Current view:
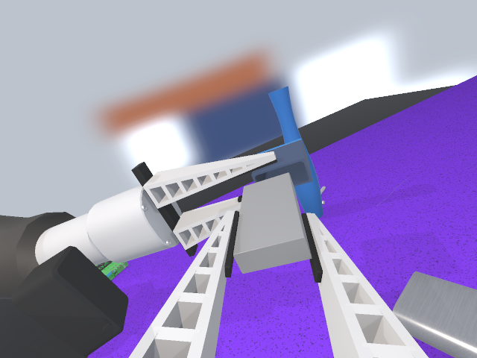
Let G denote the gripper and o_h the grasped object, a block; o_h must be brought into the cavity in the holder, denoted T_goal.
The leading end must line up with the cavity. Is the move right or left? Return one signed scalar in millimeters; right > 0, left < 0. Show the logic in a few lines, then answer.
Leading end at (268,187), cavity at (281,178)
Gap along the axis ≈ 10.1 mm
Pushed straight in, it lands at (269,179)
Its miss has a component of 11.5 px left
Scale that way ≈ 1.49 px/mm
Offset = 11.5 / 1.49 = 7.7 mm
Answer: 7.7

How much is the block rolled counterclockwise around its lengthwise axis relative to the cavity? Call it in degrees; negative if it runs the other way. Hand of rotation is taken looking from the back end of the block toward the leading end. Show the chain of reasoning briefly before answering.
Across its leading end, its midline runs from (246,193) to (291,179)
Matched to the cavity, that would run from (246,194) to (291,179)
So it's rolled about 2° clockwise
Answer: -2

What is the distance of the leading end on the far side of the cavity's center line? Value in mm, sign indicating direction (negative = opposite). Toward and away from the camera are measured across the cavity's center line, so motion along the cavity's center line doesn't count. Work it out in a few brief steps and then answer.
Leading end at (268,187), cavity at (281,178)
Gap along the axis ≈ 10.1 mm
Pushed straight in, it lands at (269,179)
Its miss has a component of 2.6 px away from the camera
Scale that way ≈ 1.31 px/mm
Offset = 2.6 / 1.31 = 2.0 mm
Answer: 2.0

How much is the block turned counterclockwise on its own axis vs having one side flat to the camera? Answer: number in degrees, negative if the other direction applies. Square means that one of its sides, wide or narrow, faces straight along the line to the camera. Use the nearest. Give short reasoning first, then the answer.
Across its leading end, its midline runs from (246,193) to (291,179)
Square to the camera, that would run from (245,188) to (292,186)
So it's rolled about 16° counterclockwise
Answer: 16

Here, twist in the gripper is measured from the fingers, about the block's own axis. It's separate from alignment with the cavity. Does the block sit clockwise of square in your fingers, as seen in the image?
No

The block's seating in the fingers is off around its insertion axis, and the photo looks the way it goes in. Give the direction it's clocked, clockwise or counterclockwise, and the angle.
counterclockwise, 21°

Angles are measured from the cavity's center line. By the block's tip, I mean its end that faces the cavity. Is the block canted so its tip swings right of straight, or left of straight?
Left

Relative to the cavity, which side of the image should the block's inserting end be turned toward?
Right

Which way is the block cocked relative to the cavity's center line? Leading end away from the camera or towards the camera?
away

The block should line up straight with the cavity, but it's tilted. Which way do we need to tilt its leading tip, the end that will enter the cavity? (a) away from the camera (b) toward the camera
b
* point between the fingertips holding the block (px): (269,216)
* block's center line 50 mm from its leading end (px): (270,237)
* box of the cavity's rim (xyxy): [253, 160, 310, 194]
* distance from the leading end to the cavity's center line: 8.0 mm
